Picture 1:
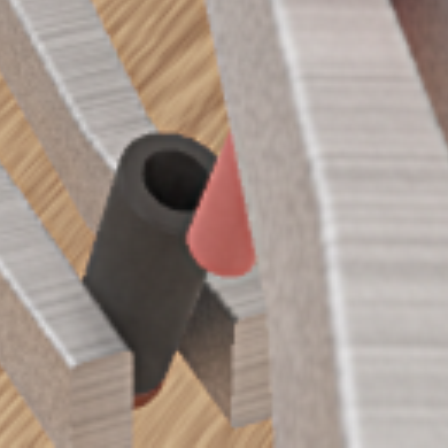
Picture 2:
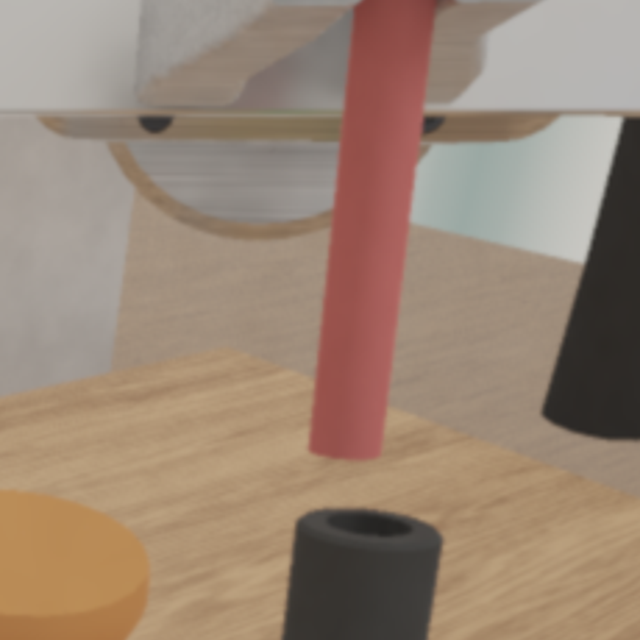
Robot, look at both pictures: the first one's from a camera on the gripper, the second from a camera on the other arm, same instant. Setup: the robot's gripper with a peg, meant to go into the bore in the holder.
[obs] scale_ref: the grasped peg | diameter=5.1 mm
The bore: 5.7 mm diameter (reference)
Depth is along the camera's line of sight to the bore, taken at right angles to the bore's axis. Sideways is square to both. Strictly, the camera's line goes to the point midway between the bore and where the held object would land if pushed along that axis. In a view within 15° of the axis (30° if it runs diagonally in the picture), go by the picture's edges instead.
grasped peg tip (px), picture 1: [221, 245]
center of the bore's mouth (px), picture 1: [177, 180]
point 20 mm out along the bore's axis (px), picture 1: [230, 28]
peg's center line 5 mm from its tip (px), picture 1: [237, 210]
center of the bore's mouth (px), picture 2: [368, 524]
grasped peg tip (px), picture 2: [344, 452]
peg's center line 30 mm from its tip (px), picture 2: [392, 23]
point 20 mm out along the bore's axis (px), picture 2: [408, 231]
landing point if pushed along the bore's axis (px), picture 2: [338, 495]
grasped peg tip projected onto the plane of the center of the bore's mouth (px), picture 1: [212, 268]
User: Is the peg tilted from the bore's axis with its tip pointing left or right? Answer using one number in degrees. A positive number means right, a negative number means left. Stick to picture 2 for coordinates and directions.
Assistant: +1
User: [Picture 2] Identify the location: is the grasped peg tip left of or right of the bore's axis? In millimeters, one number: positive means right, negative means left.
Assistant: -2
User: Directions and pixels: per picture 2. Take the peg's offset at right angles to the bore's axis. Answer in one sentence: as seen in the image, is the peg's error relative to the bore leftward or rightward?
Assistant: Its error is leftward.
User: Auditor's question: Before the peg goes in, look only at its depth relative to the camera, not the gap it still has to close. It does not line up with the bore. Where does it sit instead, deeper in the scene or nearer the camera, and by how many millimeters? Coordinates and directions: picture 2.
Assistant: Deeper in the scene, 7 mm
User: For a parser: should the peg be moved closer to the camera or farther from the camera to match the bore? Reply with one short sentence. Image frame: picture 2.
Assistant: It should be moved closer to the camera.
